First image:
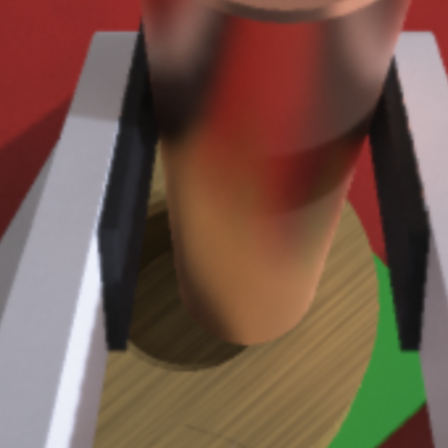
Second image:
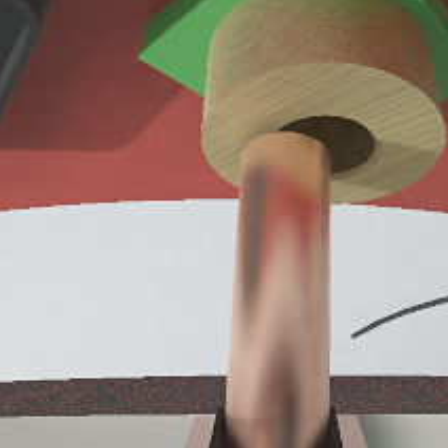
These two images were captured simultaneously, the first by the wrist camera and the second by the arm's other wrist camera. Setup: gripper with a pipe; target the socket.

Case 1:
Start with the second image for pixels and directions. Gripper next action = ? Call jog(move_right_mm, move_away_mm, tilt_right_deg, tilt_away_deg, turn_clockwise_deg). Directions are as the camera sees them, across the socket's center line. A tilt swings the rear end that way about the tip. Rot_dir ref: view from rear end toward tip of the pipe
jog(9.6, 0.3, 2, 1, 0)
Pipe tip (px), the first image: (247, 274)
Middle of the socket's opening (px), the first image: (188, 280)
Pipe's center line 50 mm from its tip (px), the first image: (256, 171)
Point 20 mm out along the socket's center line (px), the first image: (179, 245)
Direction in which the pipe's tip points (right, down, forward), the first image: [-0.04, 0.40, 0.91]
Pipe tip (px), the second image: (286, 158)
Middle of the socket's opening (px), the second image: (324, 150)
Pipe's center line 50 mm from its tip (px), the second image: (279, 343)
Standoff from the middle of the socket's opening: 2.6 mm
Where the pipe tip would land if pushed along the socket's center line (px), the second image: (286, 150)
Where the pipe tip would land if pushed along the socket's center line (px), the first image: (247, 279)
